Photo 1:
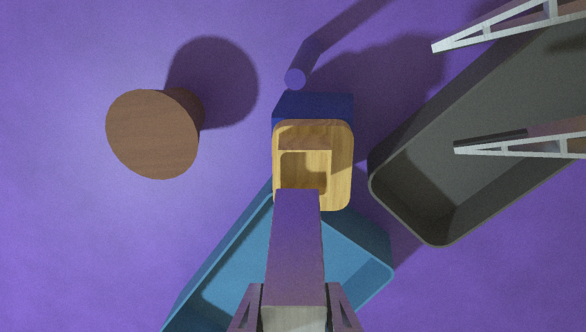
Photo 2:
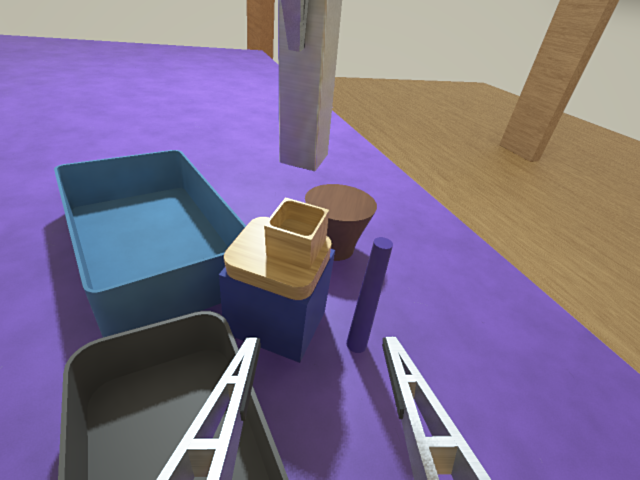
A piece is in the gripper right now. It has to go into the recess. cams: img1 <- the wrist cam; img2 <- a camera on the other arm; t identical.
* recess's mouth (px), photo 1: (304, 174)
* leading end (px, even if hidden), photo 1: (297, 207)
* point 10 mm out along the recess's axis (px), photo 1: (304, 181)
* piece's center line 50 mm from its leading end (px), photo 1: (295, 264)
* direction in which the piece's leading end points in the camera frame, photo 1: [0.02, -0.43, 0.90]
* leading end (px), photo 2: (304, 158)
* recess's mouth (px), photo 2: (297, 217)
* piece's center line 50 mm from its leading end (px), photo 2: (307, 72)
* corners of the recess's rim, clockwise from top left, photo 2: (286, 199), (326, 210), (310, 237), (266, 224)
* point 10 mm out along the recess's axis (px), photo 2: (297, 205)
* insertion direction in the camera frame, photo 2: [-0.06, 0.73, 0.68]
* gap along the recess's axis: 43 mm
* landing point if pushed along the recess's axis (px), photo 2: (302, 213)
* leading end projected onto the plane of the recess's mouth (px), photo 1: (296, 172)
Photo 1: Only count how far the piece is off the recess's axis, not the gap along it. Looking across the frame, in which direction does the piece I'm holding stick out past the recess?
To the left.
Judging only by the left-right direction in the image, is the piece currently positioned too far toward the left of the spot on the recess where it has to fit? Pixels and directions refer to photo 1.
Yes
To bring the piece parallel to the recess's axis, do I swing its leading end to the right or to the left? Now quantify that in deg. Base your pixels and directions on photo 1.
left, 2 deg
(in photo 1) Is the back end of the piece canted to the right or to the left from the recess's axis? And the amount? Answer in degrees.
left, 2 deg
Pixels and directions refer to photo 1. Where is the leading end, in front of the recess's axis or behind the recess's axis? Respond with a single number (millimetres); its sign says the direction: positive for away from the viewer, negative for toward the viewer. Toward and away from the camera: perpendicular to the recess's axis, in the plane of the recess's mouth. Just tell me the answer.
-1
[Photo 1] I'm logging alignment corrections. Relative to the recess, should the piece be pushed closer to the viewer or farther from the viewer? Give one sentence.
It should be pushed farther from the viewer.
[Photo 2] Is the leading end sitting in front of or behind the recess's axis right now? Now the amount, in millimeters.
behind, 4 mm
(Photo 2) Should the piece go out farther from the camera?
No
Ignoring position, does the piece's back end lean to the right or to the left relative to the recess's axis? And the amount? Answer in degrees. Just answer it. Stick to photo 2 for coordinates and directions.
right, 1 deg
